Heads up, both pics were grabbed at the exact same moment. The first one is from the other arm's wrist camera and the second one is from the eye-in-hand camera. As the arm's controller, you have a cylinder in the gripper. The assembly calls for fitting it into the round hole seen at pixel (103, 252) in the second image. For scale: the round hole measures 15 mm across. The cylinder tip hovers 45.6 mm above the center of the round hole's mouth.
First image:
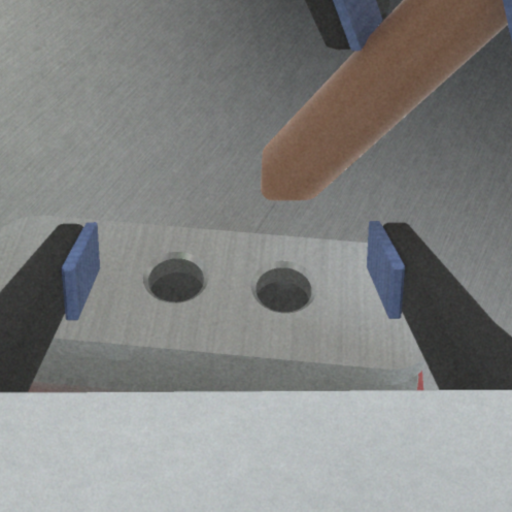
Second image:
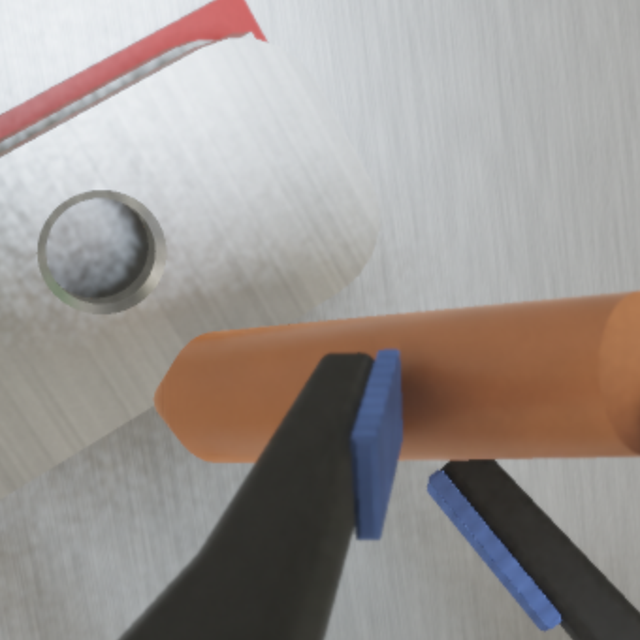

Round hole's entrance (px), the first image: x=284, y=286
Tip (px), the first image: x=269, y=191
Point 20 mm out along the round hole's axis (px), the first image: x=288, y=236
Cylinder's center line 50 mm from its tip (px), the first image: x=426, y=38
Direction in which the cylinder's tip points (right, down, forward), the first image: [-0.50, 0.50, 0.71]
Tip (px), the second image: x=169, y=400
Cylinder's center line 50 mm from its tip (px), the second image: x=503, y=381
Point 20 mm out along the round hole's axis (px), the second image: x=125, y=270
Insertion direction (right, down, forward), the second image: [-0.41, -0.16, 0.90]
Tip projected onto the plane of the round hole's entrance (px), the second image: x=110, y=336
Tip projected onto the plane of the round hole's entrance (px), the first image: x=261, y=317
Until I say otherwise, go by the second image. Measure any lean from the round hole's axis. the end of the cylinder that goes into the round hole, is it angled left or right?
left
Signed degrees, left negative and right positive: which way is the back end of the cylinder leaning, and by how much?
+28°
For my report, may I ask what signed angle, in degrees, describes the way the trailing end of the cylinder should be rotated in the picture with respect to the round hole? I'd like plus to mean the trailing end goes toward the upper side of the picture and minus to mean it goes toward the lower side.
-10°
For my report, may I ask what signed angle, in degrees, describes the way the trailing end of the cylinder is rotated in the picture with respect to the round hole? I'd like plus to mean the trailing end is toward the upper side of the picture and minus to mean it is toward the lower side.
+10°
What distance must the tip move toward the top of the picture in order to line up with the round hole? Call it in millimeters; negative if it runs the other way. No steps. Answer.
+11.9
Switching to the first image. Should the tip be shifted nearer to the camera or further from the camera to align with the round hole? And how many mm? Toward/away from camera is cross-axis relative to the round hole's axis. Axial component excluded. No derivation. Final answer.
Further, 10.7 mm
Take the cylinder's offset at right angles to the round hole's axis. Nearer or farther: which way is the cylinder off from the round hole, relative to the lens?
Nearer
